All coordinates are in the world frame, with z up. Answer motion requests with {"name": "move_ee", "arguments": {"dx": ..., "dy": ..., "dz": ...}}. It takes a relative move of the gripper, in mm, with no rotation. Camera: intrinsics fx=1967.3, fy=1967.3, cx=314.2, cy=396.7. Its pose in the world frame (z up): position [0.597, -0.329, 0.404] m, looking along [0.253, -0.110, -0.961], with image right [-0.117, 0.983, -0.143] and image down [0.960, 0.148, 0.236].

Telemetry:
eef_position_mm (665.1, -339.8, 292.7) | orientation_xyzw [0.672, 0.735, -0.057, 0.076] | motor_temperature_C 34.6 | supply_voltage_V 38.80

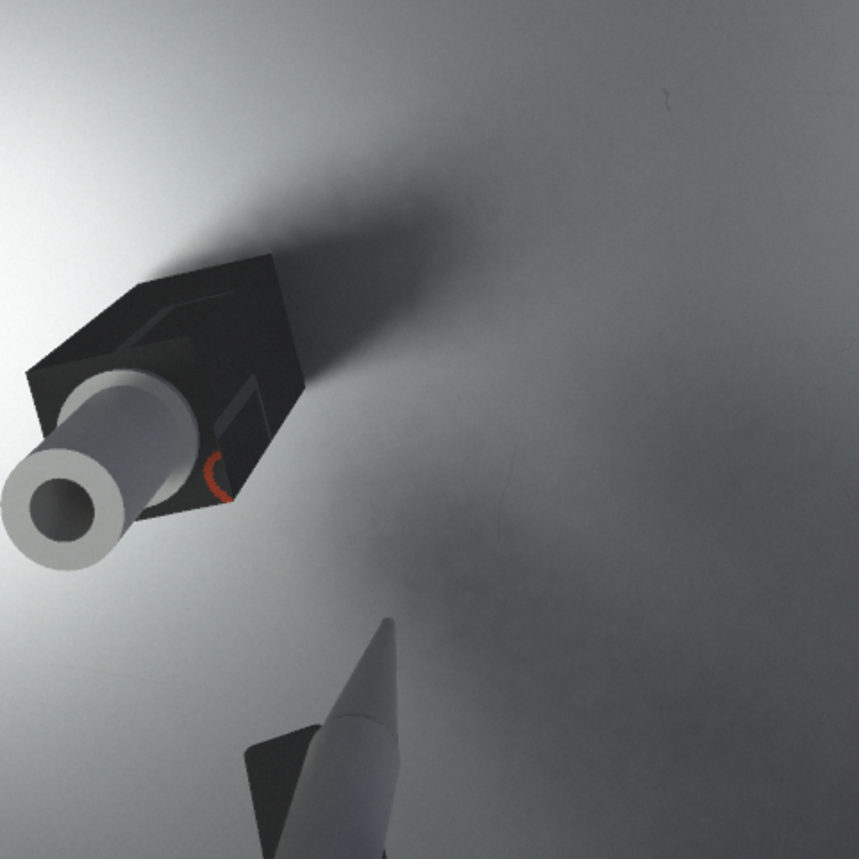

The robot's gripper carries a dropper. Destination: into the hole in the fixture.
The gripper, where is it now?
(665.1, -339.8, 292.7)

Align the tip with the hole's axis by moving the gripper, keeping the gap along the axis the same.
{"name": "move_ee", "arguments": {"dx": 4.6, "dy": -39.9, "dz": 0.0}}

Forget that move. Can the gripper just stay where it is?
{"name": "move_ee", "arguments": {"dx": 0.0, "dy": 0.0, "dz": 0.0}}
